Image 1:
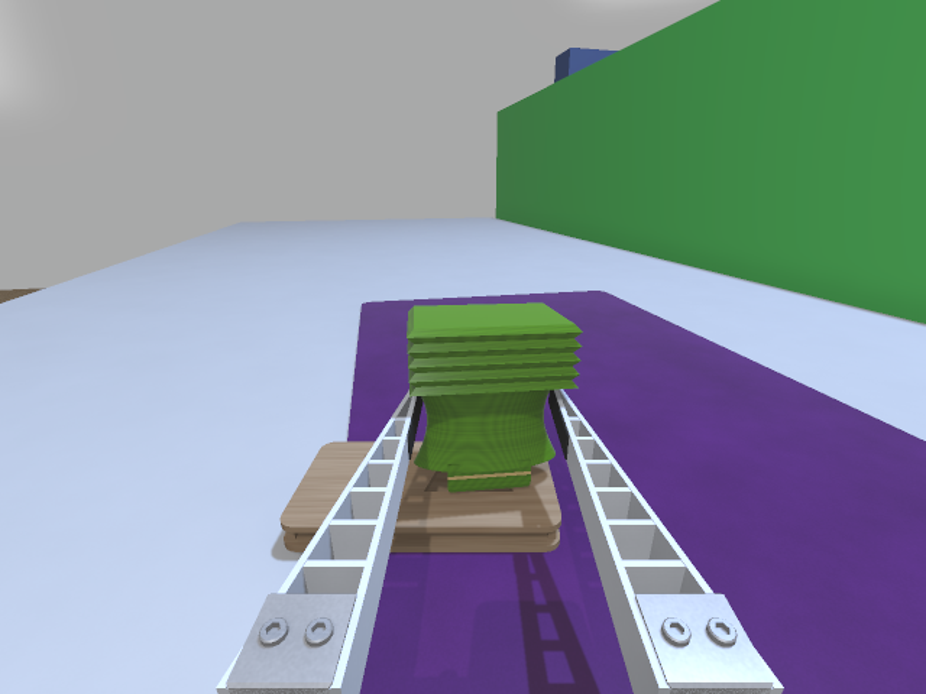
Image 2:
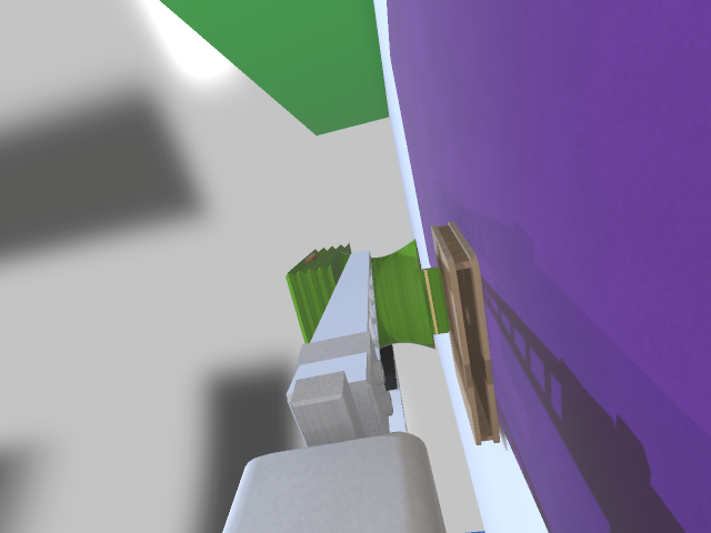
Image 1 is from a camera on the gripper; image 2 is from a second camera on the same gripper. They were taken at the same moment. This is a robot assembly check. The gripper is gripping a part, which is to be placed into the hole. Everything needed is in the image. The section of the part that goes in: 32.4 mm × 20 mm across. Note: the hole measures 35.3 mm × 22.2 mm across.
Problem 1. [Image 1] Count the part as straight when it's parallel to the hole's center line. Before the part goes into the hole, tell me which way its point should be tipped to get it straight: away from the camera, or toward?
Away

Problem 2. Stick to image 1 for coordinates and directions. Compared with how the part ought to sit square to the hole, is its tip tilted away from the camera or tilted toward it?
Toward it

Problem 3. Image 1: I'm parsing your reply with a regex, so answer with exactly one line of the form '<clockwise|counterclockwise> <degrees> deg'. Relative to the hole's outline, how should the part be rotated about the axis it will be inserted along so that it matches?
clockwise 7 deg

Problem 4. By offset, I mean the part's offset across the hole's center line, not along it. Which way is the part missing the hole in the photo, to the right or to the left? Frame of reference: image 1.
It's missing it to the right.

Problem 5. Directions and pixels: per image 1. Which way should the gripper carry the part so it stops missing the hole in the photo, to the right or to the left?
It should carry it to the left.

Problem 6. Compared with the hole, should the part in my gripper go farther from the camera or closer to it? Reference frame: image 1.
It should go farther from the camera.

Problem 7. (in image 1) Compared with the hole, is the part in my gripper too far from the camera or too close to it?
It's too close to the camera.

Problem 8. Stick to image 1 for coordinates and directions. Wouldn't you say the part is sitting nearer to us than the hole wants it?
Yes
